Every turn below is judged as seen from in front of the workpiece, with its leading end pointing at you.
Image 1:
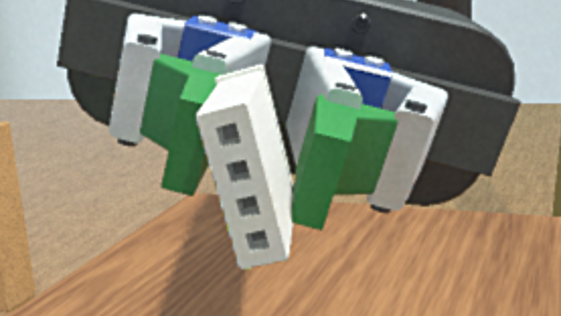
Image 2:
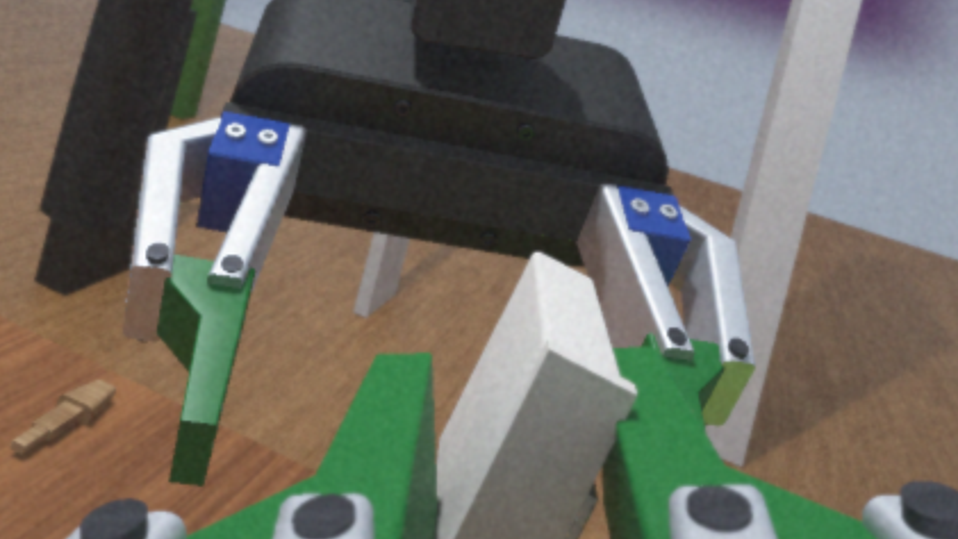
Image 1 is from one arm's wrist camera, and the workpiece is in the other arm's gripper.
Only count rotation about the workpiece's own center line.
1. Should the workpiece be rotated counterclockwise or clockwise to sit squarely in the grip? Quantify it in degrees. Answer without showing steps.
clockwise, 29°
